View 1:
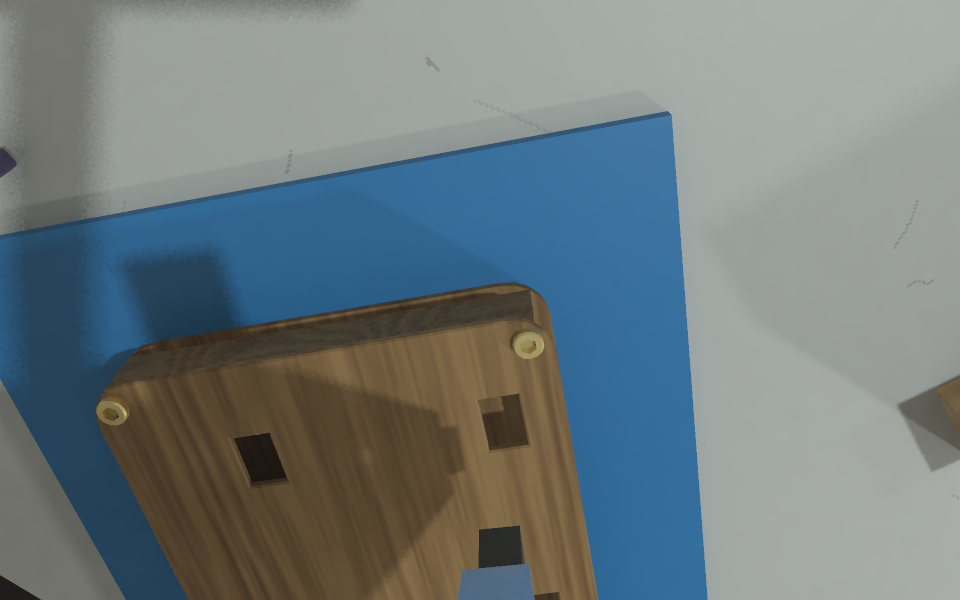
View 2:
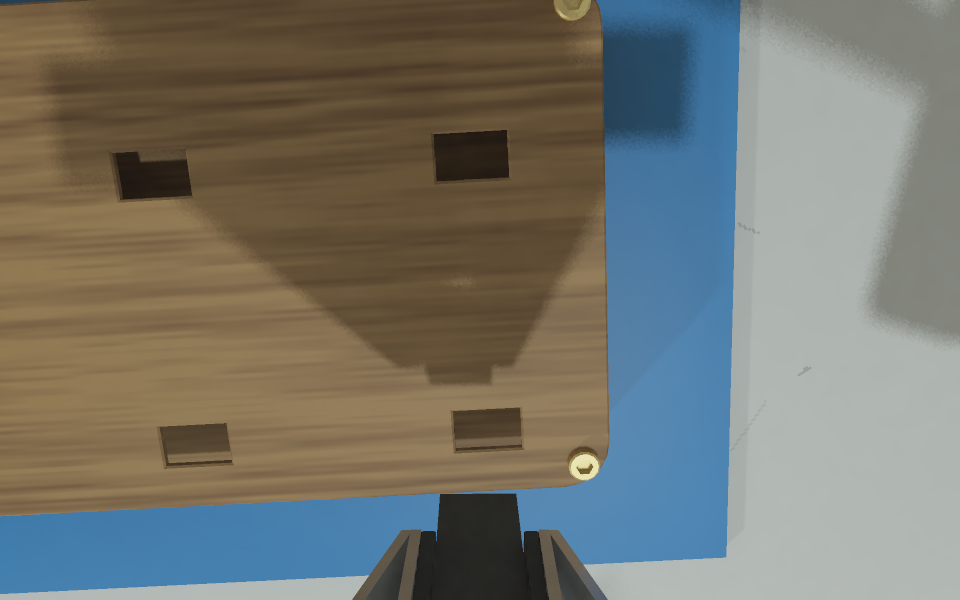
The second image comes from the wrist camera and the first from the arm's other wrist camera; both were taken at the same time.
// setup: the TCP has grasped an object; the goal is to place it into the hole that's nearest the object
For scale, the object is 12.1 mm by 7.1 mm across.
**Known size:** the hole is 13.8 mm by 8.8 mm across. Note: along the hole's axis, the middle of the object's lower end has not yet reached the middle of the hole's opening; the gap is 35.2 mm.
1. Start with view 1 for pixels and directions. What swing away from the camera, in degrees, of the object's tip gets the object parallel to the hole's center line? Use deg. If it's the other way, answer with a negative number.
-1
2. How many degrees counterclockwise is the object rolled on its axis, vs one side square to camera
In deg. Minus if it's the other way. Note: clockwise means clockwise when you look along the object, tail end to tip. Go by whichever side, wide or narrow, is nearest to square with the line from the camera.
5
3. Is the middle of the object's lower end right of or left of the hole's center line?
Left
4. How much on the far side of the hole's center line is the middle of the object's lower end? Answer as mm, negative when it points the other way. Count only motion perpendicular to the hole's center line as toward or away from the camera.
2.0
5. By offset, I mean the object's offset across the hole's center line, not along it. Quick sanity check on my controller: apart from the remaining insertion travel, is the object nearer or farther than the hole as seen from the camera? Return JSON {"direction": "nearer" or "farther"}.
{"direction": "farther"}
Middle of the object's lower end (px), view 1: (503, 553)
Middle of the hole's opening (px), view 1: (503, 423)
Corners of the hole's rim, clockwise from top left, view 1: (477, 401), (518, 394), (528, 445), (489, 451)
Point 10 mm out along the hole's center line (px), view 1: (504, 453)
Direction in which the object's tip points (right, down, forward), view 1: [0.00, -0.45, 0.89]
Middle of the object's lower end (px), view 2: (478, 514)
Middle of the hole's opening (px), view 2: (487, 430)
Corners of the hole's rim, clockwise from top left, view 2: (452, 411), (520, 408), (522, 448), (455, 451)
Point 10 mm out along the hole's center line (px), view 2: (488, 451)
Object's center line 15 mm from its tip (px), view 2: (479, 569)
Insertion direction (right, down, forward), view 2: [0.00, -0.25, 0.97]
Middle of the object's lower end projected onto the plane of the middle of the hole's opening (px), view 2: (478, 424)
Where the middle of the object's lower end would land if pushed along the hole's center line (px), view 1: (498, 431)
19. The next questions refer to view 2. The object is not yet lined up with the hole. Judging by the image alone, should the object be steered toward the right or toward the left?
Toward the right
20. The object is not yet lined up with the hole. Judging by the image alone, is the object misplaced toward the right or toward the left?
Toward the left
